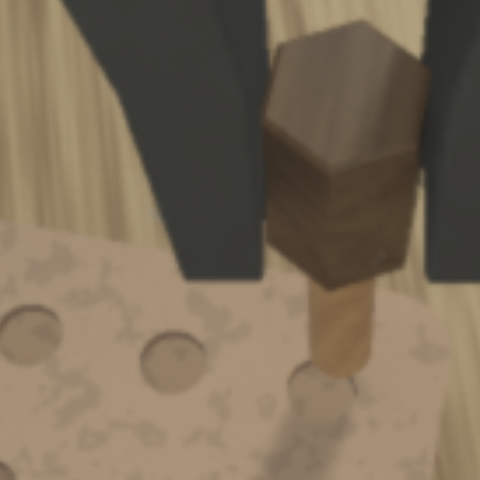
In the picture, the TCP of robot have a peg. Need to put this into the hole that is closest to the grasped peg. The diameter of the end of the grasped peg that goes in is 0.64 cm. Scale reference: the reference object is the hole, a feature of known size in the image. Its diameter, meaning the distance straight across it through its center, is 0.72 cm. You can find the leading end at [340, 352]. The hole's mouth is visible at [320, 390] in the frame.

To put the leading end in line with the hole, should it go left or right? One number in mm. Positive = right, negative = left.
-2

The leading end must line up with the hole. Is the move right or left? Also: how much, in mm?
Left, 2 mm

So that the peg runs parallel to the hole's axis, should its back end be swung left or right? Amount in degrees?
Right, 0.6°

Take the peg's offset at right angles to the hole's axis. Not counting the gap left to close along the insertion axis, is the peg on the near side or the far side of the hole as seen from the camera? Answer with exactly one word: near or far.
far
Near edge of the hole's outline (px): [319, 422]
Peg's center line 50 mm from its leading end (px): [345, 108]
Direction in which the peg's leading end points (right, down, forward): [0.04, 0.43, 0.90]
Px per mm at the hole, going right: 9.6
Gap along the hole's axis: 3 mm
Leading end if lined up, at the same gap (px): [320, 380]
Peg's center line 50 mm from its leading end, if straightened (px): [352, 107]
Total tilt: 0.6°
